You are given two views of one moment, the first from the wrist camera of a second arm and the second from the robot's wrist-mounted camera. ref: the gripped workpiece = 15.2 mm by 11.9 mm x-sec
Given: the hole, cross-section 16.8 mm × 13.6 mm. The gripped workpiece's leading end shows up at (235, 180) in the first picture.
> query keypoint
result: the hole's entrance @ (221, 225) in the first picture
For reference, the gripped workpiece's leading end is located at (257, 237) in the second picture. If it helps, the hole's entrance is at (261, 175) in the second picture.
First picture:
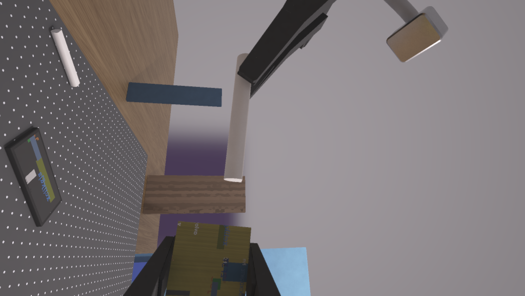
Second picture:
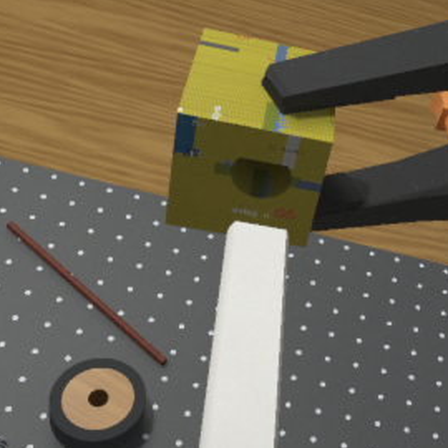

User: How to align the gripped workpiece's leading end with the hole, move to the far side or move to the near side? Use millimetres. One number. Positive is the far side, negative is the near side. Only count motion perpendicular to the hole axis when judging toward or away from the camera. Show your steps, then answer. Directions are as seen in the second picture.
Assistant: The second picture: leading end at (257, 237), hole at (261, 175)
The first picture: leading end at (235, 180), hole at (221, 225)
Let g be the gap along the axis, d the offset away from the second picture's camera, and s the offset to the right in the second picture
s ≈ 1.8 mm
In the second picture it looks 15.3 mm out along the axis: 0.65 g + 0.76 d = 15.3
In the first picture it looks 29.4 mm out along the axis: 1.0 g + 0.03 s = 29.4
Solving: g = 29.3 mm, d = -5.0 mm
Answer: +5.0

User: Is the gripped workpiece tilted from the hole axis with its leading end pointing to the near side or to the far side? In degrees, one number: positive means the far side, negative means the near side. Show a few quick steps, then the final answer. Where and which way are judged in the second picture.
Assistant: If it were straight, the gripped workpiece would be seen about 45° from end-on
It's seen about 46° from end-on
Its rear end leans 46 - 45 = 1° to the far side, so its leading end points to the near side
Answer: -1

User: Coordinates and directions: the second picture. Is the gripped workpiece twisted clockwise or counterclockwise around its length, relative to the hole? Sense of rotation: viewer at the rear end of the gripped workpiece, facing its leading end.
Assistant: Clockwise

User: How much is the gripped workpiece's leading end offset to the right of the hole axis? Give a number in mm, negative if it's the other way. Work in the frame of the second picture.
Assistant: +1.8

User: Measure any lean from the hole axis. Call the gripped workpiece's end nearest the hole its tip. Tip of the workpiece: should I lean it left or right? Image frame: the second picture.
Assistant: Right.

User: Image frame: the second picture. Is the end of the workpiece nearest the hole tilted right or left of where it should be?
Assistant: left
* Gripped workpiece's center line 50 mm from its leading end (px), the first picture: (242, 110)
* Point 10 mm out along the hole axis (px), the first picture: (223, 209)
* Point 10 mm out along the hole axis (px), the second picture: (257, 199)
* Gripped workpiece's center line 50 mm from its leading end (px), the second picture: (241, 412)
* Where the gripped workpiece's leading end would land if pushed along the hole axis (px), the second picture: (270, 163)
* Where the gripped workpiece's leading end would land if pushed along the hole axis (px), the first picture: (230, 226)
